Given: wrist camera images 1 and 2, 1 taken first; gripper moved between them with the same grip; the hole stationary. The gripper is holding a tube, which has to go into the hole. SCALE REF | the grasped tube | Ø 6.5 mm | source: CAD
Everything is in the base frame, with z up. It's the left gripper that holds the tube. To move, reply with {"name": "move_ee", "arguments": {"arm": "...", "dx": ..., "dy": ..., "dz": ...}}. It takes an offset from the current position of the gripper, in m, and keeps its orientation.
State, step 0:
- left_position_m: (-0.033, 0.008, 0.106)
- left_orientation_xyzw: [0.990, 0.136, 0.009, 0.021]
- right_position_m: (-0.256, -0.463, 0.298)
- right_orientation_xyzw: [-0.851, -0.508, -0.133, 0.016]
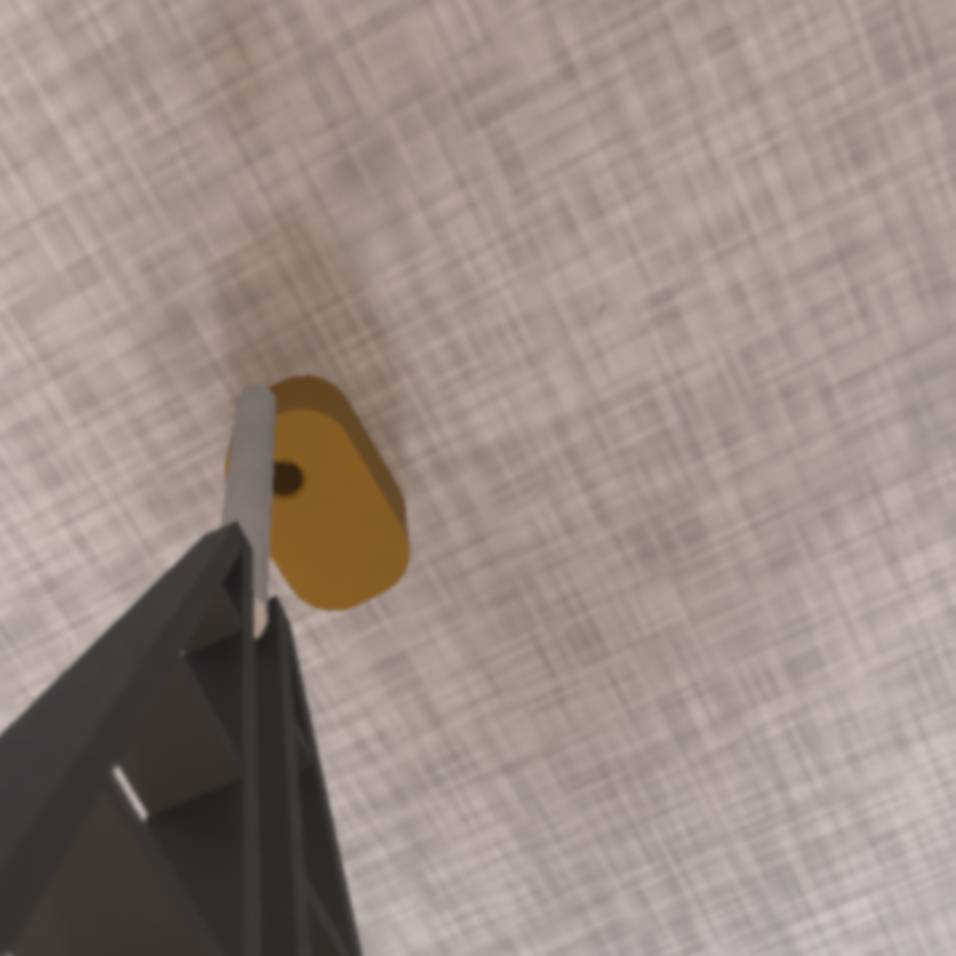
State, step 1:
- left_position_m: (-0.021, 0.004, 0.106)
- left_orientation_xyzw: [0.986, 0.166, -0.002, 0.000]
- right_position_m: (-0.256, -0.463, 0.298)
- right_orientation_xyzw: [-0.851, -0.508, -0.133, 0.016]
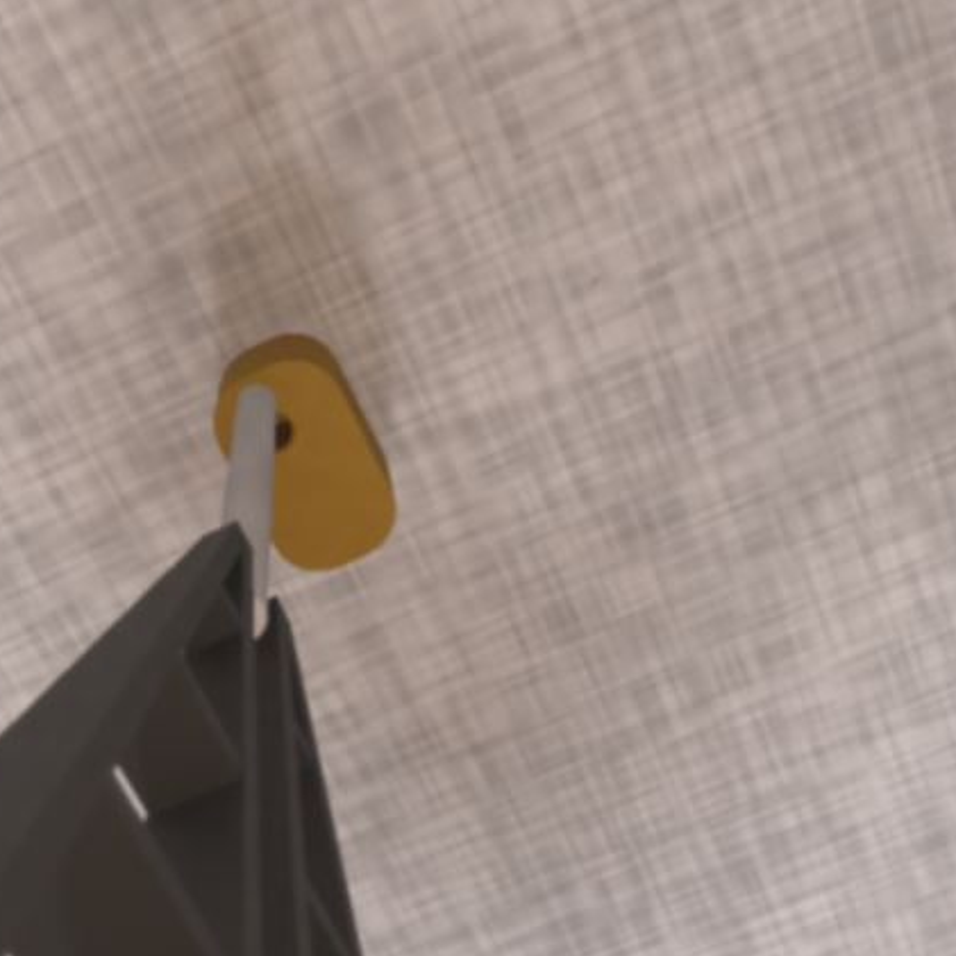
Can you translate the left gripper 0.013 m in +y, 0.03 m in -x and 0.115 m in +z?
{"name": "move_ee", "arguments": {"arm": "left", "dx": -0.030, "dy": 0.013, "dz": 0.115}}
